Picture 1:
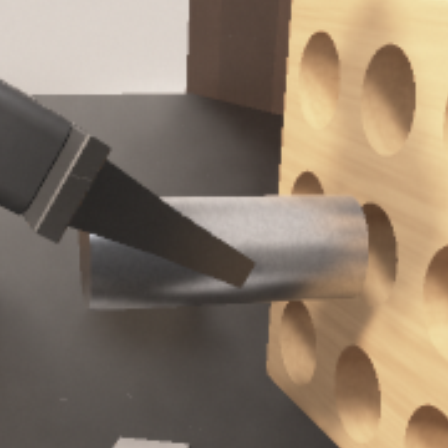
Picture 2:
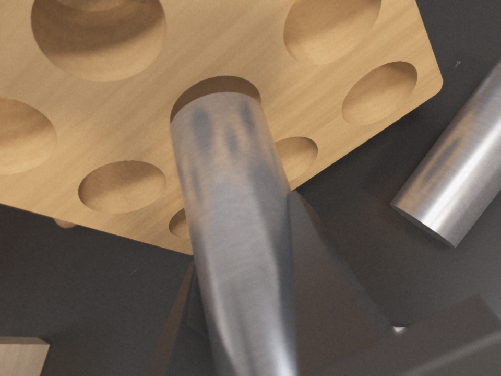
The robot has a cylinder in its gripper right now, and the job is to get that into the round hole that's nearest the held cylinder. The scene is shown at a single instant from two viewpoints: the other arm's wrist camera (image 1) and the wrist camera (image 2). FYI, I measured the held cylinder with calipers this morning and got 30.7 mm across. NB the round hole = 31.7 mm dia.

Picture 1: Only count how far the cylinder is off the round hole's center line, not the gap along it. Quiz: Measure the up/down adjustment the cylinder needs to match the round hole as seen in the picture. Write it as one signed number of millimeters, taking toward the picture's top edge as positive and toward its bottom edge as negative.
-3 mm
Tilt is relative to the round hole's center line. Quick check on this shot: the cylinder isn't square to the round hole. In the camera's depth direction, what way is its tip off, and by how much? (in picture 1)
Toward the camera, 6°
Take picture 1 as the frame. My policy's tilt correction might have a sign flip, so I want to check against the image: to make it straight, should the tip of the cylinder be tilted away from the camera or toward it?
The tip should be tilted away from the camera.
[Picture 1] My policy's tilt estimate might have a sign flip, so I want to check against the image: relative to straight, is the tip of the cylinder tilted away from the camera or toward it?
The tip is tilted toward the camera.
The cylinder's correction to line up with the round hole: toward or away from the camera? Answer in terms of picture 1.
Away
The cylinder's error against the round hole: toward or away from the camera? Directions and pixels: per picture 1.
Toward
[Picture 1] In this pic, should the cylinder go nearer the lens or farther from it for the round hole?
Farther
